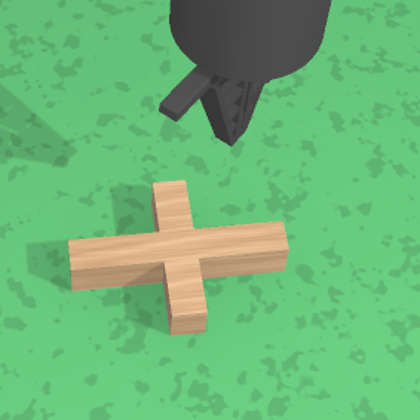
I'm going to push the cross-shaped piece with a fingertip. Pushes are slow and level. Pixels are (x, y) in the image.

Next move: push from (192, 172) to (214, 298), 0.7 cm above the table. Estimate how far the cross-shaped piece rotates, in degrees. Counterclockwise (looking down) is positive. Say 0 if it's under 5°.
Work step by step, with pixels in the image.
In the image, it goes mostly down.
The center of mass is at (178, 256).
The push's line passes right of the center of mass.
Pushing down, right of the center of mass, turns it clockwise.
Answer: -26
